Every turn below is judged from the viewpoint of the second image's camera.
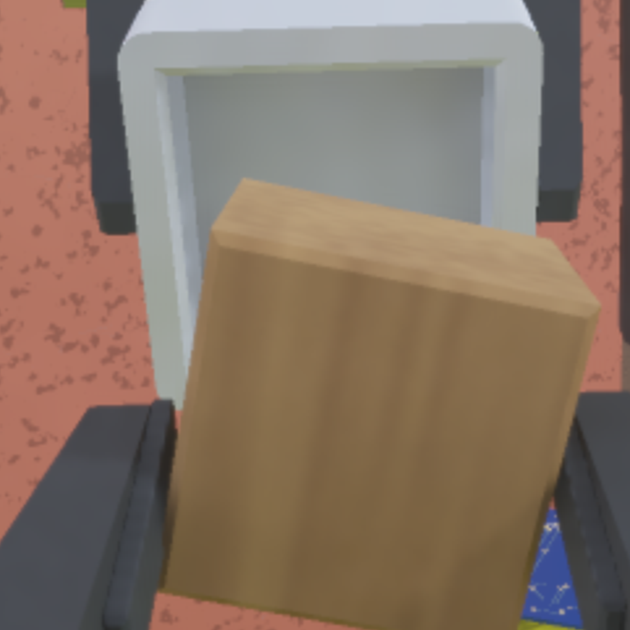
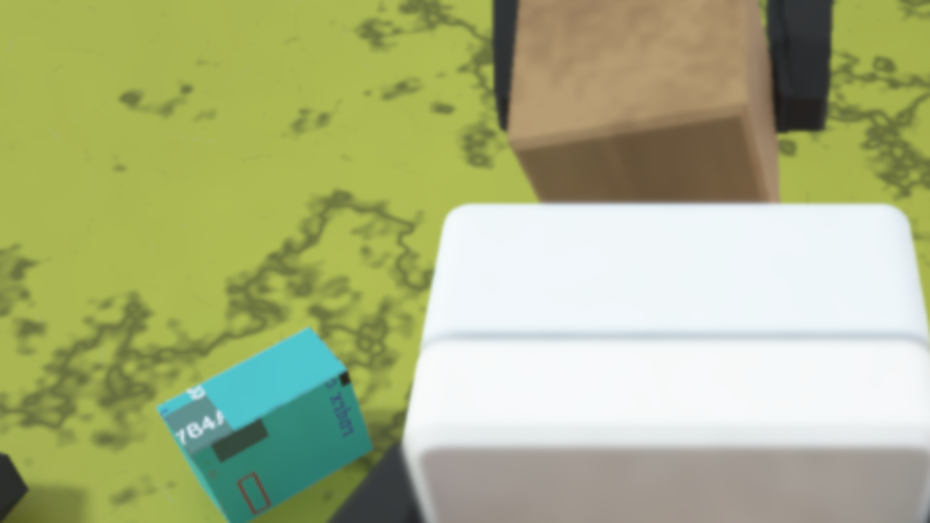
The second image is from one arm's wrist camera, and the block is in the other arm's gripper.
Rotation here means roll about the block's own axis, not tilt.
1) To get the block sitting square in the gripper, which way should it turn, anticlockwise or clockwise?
Clockwise
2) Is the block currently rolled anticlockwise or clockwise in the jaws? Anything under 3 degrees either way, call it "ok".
Anticlockwise
